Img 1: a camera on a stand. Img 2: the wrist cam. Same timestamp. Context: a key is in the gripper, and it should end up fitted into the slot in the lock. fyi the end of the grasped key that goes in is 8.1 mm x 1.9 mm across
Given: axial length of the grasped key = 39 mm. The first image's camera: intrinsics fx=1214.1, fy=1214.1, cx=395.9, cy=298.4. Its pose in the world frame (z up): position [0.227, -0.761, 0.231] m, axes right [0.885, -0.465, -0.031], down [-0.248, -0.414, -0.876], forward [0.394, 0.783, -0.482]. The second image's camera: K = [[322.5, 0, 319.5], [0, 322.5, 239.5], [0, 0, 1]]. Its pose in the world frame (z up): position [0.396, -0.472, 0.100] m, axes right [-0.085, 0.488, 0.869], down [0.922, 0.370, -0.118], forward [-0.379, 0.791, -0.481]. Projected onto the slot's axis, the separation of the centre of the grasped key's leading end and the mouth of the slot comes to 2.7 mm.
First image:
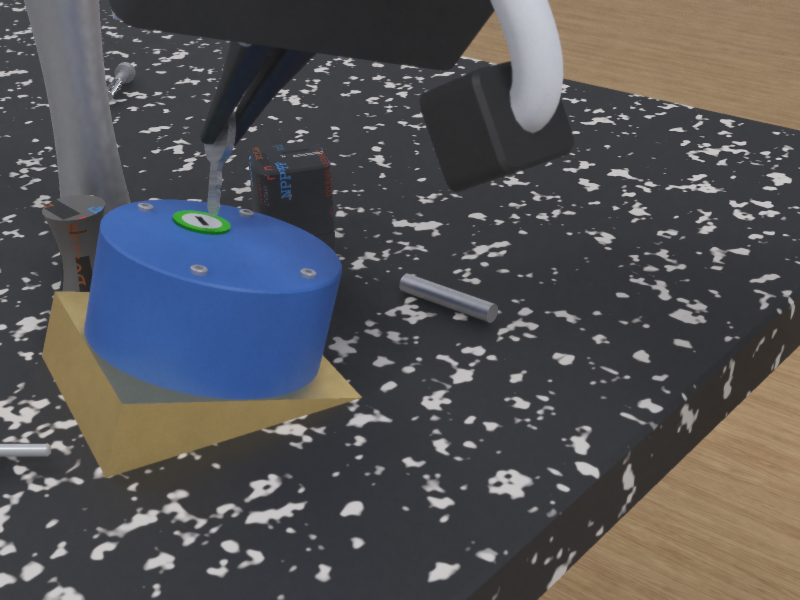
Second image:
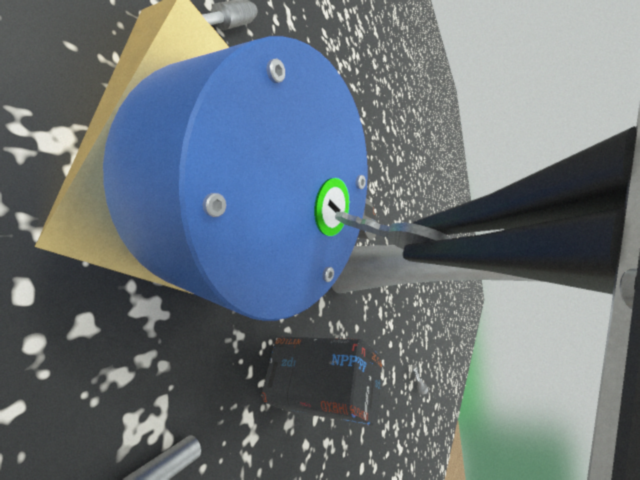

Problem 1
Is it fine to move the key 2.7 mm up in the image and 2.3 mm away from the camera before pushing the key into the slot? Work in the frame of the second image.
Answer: No. Tilt the key's rear end 9° up in the image and 18° towards the camera, pivoting on its leading end. Then make that move, and guide it straight in.
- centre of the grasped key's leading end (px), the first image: (213, 215)
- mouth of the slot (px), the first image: (201, 220)
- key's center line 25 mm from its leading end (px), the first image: (218, 144)
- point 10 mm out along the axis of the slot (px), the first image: (206, 194)
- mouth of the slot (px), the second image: (334, 207)
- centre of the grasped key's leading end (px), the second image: (336, 215)
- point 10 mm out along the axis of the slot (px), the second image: (359, 210)
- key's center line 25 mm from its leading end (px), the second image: (407, 237)
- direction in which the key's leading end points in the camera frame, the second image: [-0.91, -0.31, 0.27]
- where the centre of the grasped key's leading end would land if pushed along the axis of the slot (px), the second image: (329, 214)
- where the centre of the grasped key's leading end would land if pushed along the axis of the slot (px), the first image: (211, 222)
